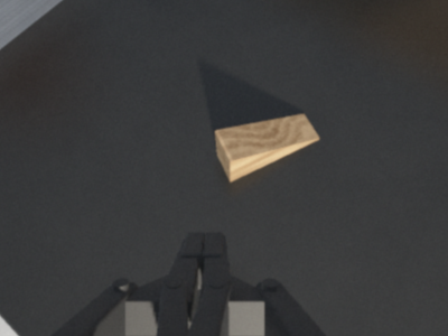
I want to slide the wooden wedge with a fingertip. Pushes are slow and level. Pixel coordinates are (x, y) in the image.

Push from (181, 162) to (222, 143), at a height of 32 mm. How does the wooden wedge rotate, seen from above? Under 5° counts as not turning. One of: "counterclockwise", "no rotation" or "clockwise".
no rotation
